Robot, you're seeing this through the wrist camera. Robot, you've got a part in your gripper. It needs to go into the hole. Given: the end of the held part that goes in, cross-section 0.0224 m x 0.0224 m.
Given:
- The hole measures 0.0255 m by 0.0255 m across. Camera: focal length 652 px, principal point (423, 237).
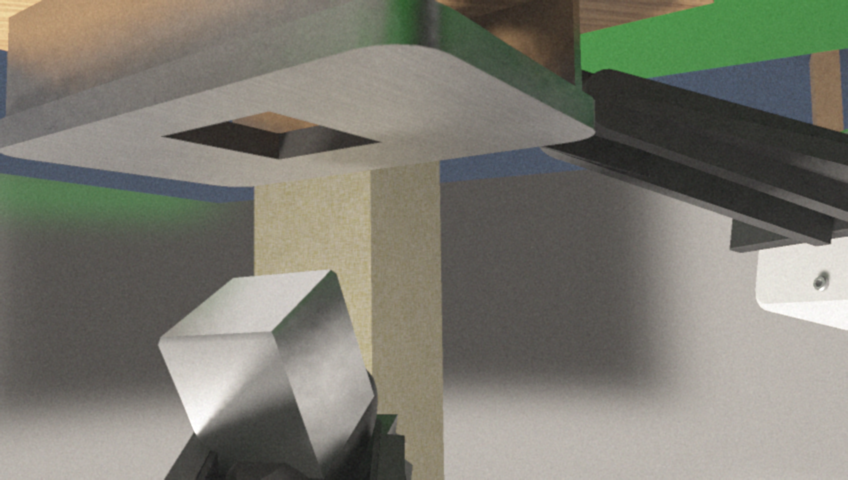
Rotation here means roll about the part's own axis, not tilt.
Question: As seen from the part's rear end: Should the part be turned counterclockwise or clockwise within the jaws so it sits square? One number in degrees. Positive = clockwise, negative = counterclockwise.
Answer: 19

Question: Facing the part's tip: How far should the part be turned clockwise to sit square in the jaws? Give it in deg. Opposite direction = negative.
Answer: -19

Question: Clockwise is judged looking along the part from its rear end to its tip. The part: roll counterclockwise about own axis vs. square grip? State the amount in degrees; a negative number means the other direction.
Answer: 19

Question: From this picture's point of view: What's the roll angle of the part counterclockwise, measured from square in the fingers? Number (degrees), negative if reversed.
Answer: -19
